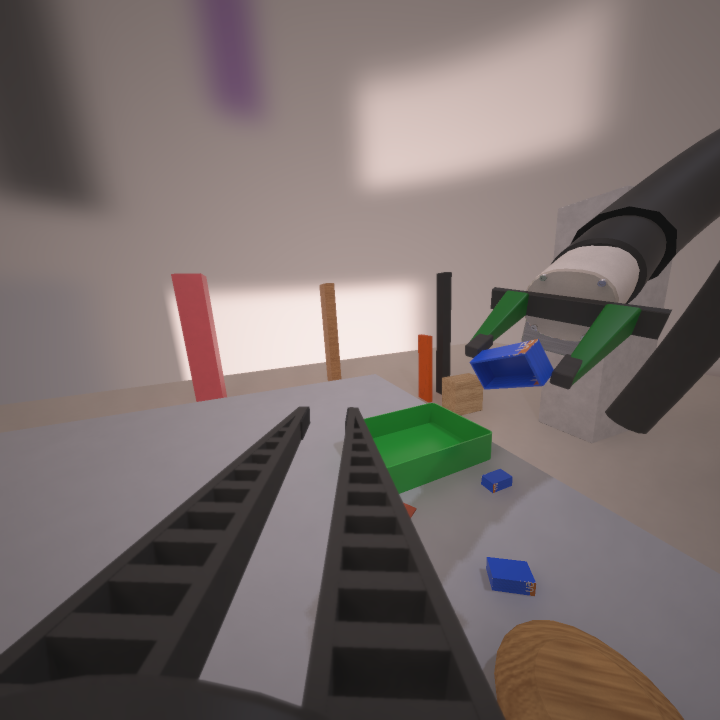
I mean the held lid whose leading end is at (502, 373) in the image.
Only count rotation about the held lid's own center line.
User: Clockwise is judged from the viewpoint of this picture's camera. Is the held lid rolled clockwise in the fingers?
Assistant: No
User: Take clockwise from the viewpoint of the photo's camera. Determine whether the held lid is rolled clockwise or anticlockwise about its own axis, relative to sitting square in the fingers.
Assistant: Anticlockwise
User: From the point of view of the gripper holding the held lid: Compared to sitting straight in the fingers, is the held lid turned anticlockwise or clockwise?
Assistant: Clockwise
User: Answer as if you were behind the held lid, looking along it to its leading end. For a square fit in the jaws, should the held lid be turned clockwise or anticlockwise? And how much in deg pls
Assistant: Anticlockwise, 31°
